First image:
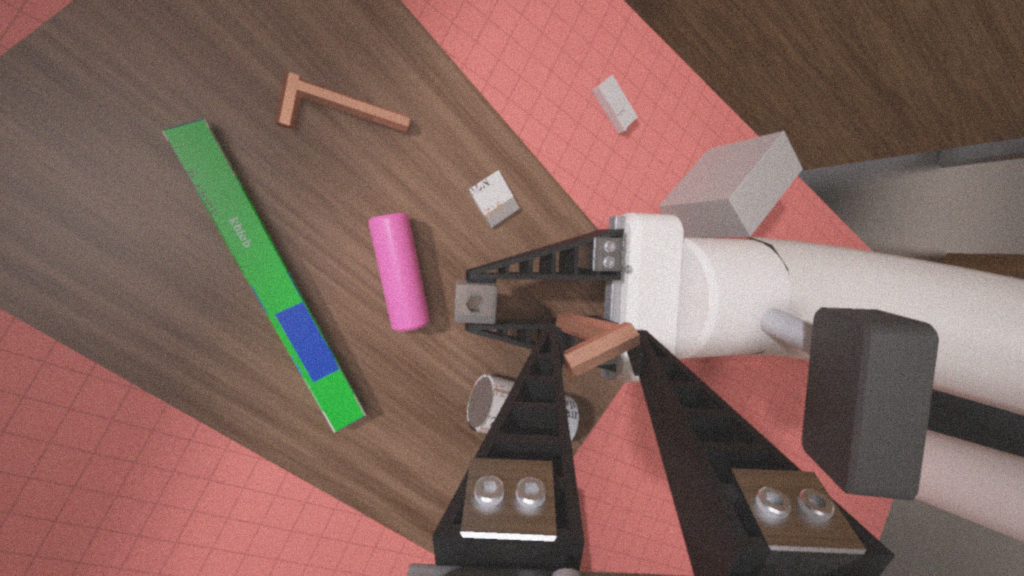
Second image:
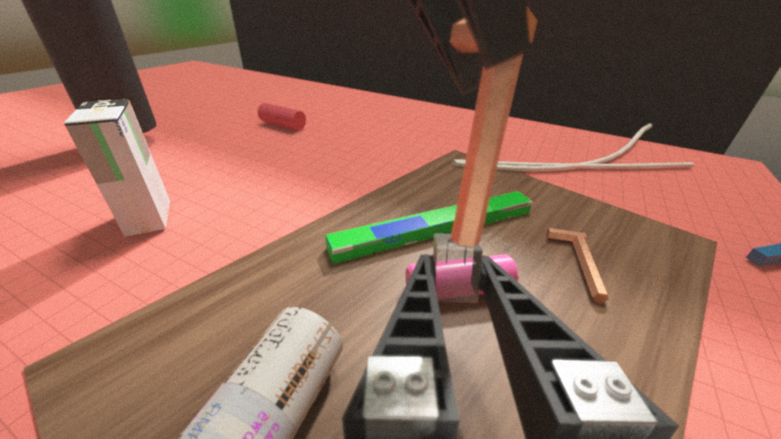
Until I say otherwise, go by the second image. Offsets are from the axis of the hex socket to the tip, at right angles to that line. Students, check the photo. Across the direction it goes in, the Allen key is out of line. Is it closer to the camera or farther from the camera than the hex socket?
Closer
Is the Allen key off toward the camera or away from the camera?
toward the camera
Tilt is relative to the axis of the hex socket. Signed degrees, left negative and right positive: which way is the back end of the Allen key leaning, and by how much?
+6°
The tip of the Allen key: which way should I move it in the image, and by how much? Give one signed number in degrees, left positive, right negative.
-6°
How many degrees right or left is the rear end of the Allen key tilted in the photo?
6° right.
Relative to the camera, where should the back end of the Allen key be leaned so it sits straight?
Away from the camera
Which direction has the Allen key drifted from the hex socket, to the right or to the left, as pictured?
It has drifted to the right.
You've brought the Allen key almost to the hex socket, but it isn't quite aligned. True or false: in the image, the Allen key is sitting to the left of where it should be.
False
